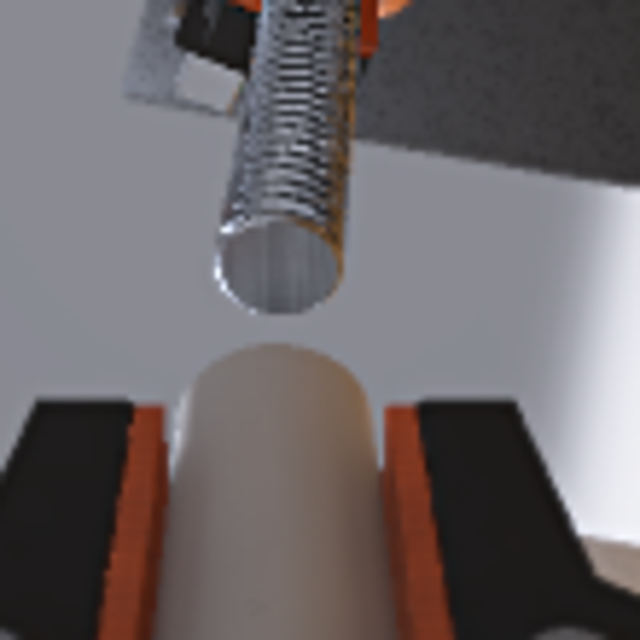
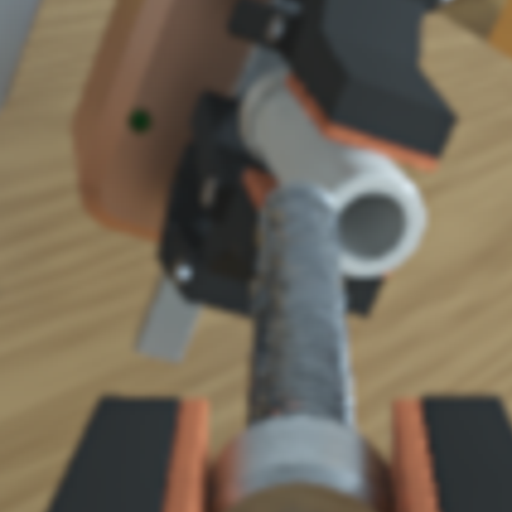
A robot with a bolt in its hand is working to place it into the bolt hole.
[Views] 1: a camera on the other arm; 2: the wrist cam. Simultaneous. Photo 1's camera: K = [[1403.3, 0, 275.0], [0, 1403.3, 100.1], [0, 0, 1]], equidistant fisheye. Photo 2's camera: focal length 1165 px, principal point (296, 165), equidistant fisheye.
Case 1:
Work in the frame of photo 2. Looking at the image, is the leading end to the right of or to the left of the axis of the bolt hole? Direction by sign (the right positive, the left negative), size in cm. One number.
-1.07
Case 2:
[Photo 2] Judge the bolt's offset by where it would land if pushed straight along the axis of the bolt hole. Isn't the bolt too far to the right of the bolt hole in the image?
No
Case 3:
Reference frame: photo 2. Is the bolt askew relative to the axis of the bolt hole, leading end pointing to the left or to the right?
right
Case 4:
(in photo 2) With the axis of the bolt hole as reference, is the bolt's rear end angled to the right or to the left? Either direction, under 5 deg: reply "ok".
left
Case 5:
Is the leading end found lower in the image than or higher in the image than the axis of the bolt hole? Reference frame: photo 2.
higher
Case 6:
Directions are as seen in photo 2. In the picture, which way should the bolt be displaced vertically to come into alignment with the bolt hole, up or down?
Down
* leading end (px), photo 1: (278, 269)
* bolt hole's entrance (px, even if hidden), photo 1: (275, 425)
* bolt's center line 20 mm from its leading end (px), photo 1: (296, 126)
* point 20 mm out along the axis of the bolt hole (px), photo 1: (275, 304)
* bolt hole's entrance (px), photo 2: (370, 227)
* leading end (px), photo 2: (298, 216)
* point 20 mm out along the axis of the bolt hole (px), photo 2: (417, 293)
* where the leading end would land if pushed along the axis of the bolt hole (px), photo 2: (292, 204)
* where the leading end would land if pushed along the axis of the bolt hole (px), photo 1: (278, 293)
